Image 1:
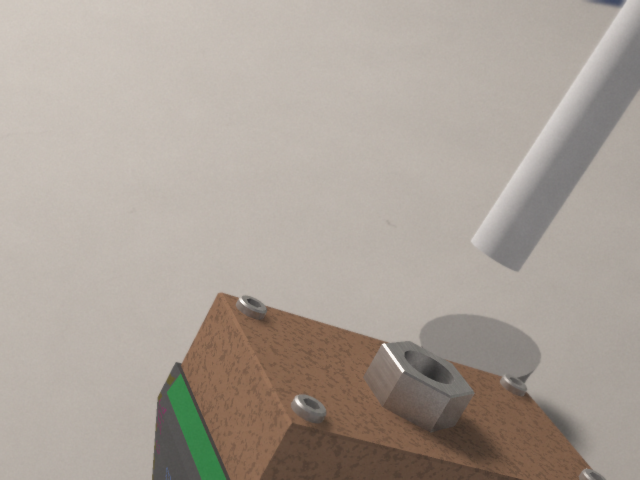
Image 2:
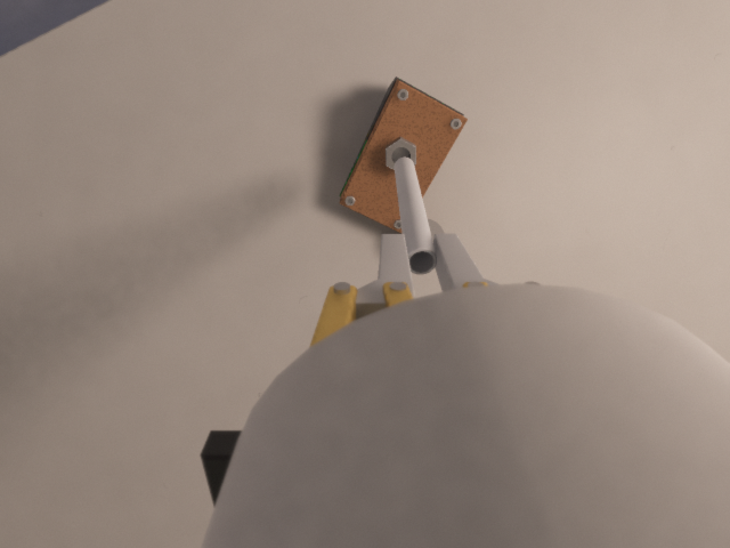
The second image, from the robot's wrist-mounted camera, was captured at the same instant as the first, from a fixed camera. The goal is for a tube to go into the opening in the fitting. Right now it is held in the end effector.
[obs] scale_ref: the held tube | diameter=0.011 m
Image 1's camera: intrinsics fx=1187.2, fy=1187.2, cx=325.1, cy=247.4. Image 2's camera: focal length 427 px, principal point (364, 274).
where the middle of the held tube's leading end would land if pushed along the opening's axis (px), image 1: (429, 367)
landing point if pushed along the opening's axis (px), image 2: (401, 156)
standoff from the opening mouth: 26.5 mm
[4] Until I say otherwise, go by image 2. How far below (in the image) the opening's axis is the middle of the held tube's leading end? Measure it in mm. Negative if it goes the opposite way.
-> 0.0
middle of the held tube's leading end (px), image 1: (495, 255)
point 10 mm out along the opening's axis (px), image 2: (402, 160)
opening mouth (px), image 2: (401, 156)
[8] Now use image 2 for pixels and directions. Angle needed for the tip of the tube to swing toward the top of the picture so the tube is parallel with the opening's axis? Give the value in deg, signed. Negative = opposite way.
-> -5.6
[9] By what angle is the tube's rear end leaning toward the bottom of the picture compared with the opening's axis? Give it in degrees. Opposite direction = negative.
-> 5.6
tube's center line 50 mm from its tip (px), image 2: (410, 203)
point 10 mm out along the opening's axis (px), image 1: (453, 325)
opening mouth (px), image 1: (429, 367)
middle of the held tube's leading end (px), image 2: (404, 166)
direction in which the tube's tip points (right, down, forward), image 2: [0.02, -0.54, 0.84]
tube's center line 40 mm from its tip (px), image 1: (611, 77)
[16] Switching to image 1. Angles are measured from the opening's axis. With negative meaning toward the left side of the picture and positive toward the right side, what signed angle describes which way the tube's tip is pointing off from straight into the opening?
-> -2.6°
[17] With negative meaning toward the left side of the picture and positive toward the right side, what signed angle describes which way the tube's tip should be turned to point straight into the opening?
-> +2.6°
